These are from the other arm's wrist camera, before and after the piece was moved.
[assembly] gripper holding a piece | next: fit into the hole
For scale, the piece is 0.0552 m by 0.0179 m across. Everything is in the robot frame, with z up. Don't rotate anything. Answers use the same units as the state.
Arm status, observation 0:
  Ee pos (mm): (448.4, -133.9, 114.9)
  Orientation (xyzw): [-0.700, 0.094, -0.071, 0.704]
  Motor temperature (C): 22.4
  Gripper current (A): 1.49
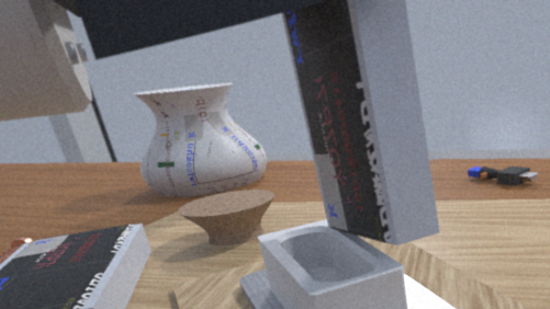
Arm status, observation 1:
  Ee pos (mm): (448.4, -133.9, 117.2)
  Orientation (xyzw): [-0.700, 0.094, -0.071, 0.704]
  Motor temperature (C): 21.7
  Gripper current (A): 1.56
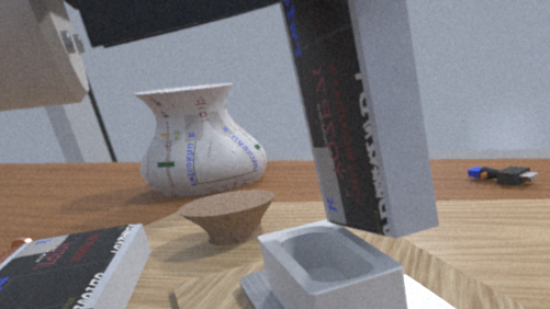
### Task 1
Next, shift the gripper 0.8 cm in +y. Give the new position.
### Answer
(448.4, -125.9, 117.2)
